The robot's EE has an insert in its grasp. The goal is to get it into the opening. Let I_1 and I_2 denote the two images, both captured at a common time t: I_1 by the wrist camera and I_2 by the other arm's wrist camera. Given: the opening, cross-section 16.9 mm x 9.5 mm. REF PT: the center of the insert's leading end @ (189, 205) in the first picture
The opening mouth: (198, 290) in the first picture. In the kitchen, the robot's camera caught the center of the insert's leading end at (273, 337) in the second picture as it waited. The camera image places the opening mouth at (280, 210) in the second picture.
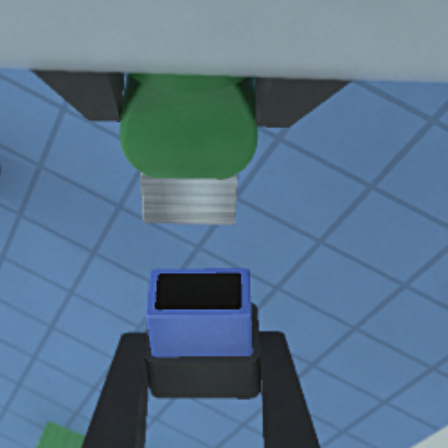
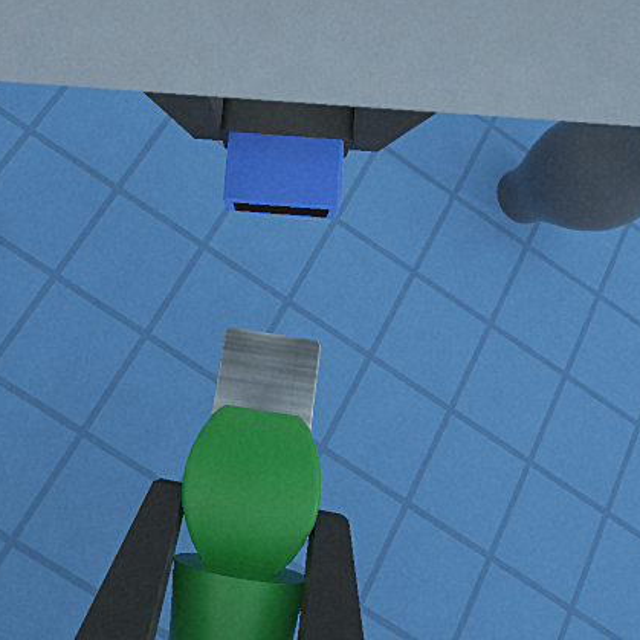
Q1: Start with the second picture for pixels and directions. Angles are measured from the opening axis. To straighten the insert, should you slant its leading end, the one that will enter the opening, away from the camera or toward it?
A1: toward
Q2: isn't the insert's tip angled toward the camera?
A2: no
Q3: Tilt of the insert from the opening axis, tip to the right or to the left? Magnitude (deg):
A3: 4° right
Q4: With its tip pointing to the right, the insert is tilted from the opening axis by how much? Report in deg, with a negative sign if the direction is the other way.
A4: 4
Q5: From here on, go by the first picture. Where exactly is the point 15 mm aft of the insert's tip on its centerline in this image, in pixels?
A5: (189, 148)
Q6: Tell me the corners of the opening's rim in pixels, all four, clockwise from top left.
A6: (157, 273), (241, 272), (242, 309), (154, 310)
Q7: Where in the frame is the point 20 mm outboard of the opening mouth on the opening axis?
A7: (191, 216)
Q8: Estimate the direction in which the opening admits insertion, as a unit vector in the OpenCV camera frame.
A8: [0.10, 0.79, 0.60]
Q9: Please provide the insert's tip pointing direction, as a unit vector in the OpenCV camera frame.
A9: [0.04, 0.69, 0.72]
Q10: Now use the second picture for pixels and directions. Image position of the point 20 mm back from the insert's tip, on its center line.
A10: (255, 459)
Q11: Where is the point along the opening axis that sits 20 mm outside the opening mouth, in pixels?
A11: (272, 323)
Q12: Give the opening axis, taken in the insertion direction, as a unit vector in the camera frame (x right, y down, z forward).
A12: [0.08, -0.98, 0.20]
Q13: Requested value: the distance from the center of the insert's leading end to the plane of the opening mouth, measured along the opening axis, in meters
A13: 0.022
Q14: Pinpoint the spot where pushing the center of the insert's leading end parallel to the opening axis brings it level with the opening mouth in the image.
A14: (282, 210)
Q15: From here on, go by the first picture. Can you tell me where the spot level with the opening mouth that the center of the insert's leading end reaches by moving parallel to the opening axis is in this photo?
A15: (197, 289)
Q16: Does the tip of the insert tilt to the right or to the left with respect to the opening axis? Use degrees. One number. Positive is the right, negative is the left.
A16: -3
